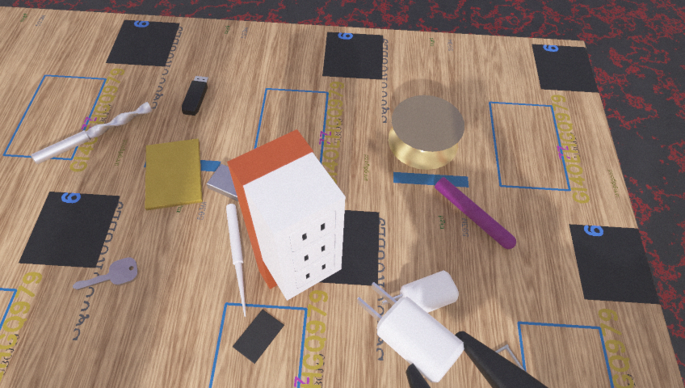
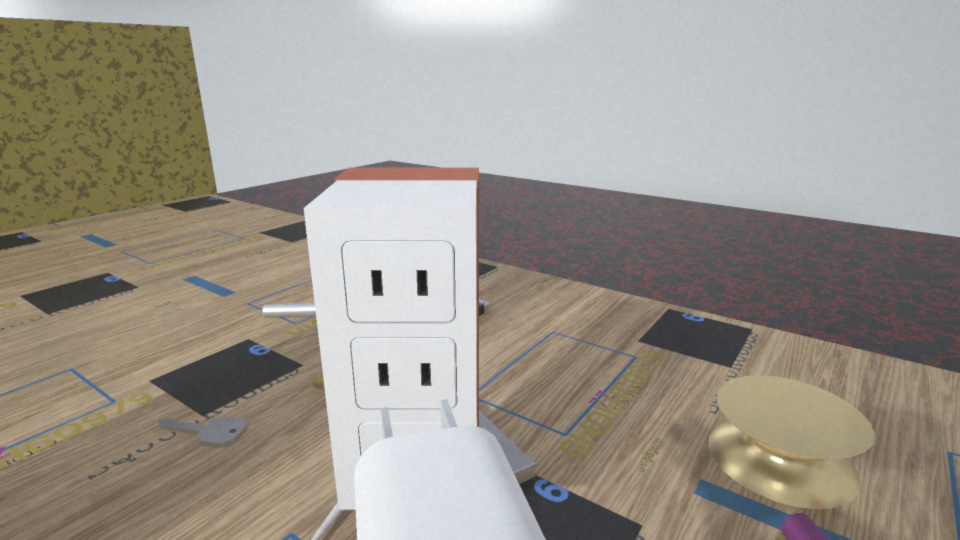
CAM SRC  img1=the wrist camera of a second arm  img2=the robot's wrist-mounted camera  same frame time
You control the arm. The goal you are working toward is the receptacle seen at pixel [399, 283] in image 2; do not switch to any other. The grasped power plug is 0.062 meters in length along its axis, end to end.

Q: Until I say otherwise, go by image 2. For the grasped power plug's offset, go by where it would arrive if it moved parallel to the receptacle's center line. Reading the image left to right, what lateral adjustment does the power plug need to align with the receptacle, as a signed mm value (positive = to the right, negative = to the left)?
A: -11.8 mm
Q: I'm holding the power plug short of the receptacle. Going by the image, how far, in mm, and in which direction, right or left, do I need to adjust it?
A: 11.8 mm, left
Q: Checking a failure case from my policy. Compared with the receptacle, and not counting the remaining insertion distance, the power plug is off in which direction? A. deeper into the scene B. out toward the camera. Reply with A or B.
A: A
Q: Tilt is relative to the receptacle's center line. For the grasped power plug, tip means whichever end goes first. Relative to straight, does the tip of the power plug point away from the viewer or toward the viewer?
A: away
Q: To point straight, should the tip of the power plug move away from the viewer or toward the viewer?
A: toward
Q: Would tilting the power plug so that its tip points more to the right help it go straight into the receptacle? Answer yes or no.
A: yes
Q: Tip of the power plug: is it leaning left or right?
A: Left.
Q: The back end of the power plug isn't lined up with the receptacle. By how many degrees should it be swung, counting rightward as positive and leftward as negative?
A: -12.7°
